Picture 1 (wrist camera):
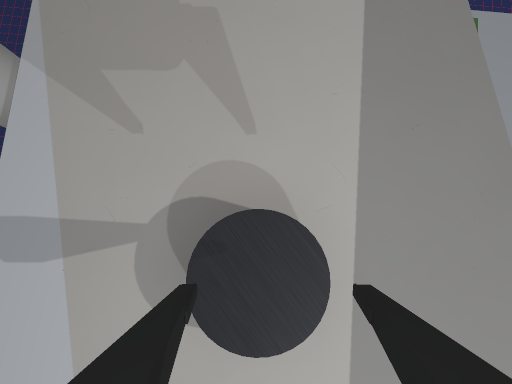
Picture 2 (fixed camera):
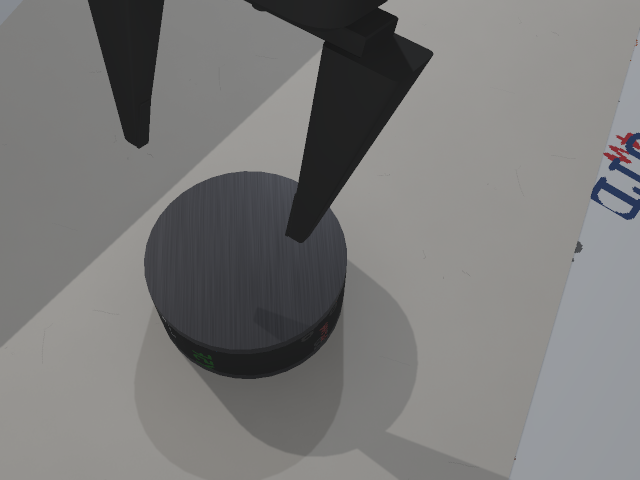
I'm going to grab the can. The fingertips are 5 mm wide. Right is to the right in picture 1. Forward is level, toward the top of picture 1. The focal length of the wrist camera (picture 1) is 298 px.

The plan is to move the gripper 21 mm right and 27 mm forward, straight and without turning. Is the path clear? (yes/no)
yes

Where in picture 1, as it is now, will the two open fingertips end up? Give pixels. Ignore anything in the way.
(249, 223) and (399, 224)
